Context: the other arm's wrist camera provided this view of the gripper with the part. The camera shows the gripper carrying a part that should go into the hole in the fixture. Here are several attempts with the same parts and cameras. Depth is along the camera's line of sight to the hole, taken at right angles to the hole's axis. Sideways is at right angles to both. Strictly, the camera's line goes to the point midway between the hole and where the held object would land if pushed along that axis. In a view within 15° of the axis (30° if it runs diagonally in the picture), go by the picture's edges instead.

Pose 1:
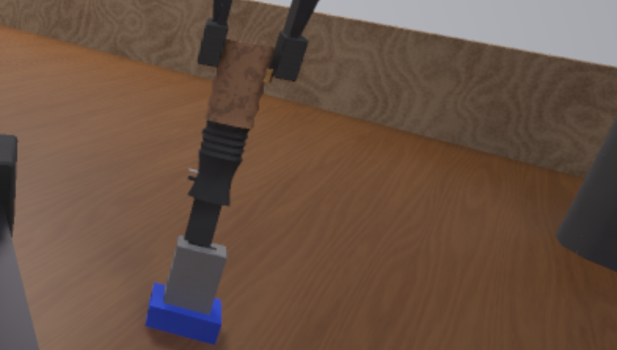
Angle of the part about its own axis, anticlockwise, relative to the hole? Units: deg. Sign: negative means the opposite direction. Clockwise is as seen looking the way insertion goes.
-12

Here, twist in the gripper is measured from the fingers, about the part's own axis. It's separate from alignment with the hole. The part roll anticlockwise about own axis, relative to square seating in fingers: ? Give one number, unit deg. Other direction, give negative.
-12

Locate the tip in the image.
[197, 243]

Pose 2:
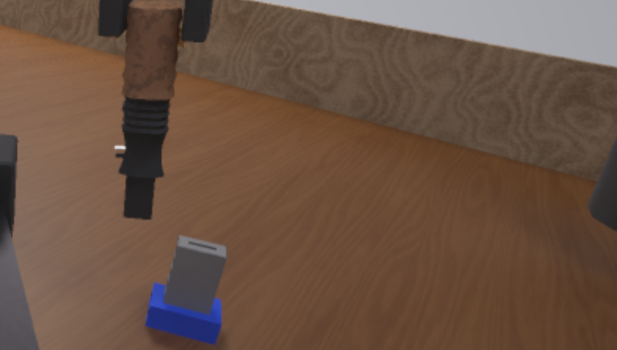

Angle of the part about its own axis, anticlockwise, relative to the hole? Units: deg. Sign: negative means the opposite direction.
3

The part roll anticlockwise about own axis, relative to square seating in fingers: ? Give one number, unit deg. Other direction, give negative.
6

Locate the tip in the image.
[137, 217]

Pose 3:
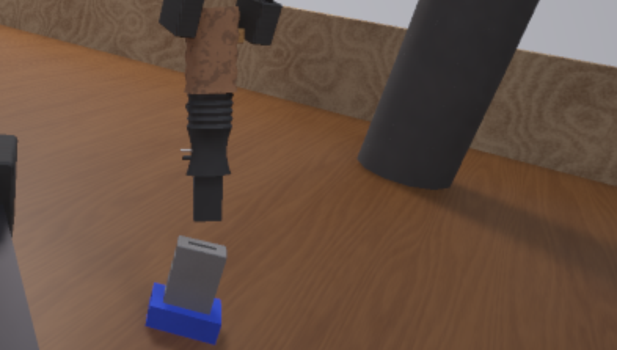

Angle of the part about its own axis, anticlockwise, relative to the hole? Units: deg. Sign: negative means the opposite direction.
10

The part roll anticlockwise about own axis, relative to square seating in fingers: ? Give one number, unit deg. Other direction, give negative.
-11

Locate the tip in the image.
[207, 220]

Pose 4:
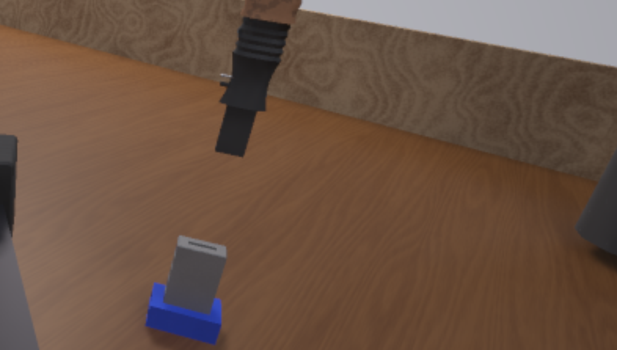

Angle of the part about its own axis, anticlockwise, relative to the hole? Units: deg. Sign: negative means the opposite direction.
0

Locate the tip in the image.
[228, 153]

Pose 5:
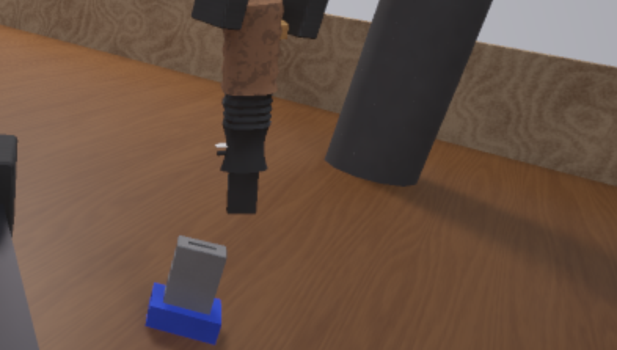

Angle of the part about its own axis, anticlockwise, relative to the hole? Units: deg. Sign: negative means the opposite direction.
6

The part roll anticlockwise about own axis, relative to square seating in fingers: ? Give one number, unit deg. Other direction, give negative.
-22

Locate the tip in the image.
[241, 212]

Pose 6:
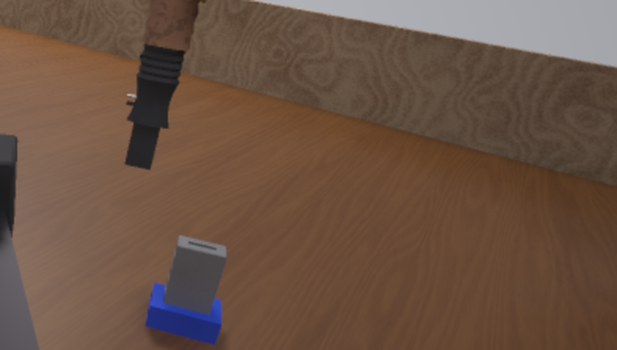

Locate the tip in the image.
[137, 166]
